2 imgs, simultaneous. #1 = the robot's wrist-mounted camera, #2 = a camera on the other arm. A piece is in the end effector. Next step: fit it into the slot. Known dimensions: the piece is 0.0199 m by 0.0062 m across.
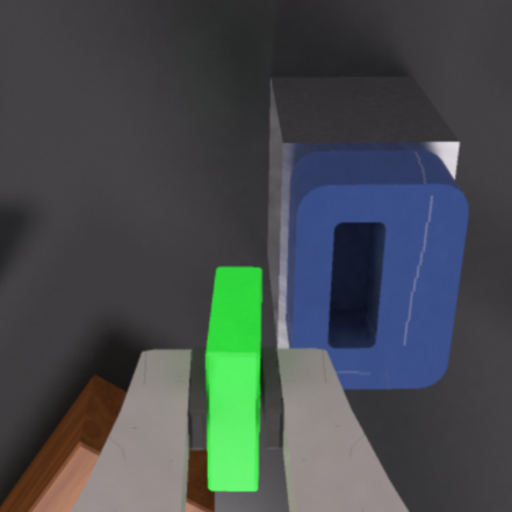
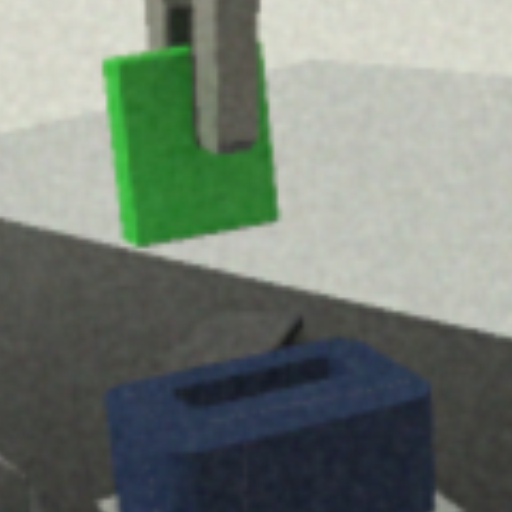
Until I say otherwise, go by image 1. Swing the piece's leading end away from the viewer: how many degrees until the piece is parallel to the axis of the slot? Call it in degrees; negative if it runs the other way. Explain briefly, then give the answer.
If it were straight, the piece would be seen about 28° from end-on
It's seen about 28° from end-on
Its back end leans 28 - 28 = 0°
So: 0

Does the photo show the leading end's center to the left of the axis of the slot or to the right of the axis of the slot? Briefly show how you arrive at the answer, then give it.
Leading end at (239,330), slot at (355,287)
Gap along the axis ≈ 14.8 mm
Pushed straight in, it lands at (237,285)
Its miss has a component of 116.5 px to the left
Scale that way ≈ 6.51 px/mm
Offset = 116.5 / 6.51 = 17.9 mm
So: left

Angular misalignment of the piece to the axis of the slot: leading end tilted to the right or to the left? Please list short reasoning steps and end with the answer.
Leading end at (239,330)
20 mm back along its center line: (233,408)
If it were straight, that would be at (241,409)
The difference has a component of 7.9 px to the left
At about 8.13 px/mm, that's 7.9 / 8.13 = 1.0 mm
Its back end leans asin(1.0 / 20) = 3° that way, so its leading end points to the right
So: right

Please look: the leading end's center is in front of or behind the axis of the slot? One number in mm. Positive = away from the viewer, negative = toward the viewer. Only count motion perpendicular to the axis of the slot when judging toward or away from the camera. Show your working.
Image 1: leading end at (239,330), slot at (355,287)
Image 2: leading end at (201,231), slot at (262,381)
Let g be the gap along the axis, d the offset away from image 1's camera, and s the offset to the right in image 1
s ≈ -17.9 mm
In image 1 it looks 1.2 mm out along the axis: 0.45 g + 0.88 d + 0.12 s = 1.2
In image 2 it looks 19.9 mm out along the axis: 0.93 g - 0.19 d - 0.3 s = 19.9
Solving: g = 14.8 mm, d = -3.8 mm
So: -3.8
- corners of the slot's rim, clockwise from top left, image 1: (334,222), (386,221), (375,348), (327,348)
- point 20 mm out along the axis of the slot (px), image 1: (373,352)
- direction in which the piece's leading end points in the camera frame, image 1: [0.04, -0.53, 0.85]
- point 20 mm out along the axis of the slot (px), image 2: (249,222)
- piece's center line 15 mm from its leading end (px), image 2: (189,117)
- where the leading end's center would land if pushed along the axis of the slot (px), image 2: (211,339)

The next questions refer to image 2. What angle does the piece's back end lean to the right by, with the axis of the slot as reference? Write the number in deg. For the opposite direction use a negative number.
-1

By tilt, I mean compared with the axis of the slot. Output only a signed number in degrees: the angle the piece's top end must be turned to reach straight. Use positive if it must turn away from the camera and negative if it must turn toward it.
-3

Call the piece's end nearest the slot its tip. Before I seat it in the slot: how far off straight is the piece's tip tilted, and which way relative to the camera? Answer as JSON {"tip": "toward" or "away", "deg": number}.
{"tip": "toward", "deg": 3}
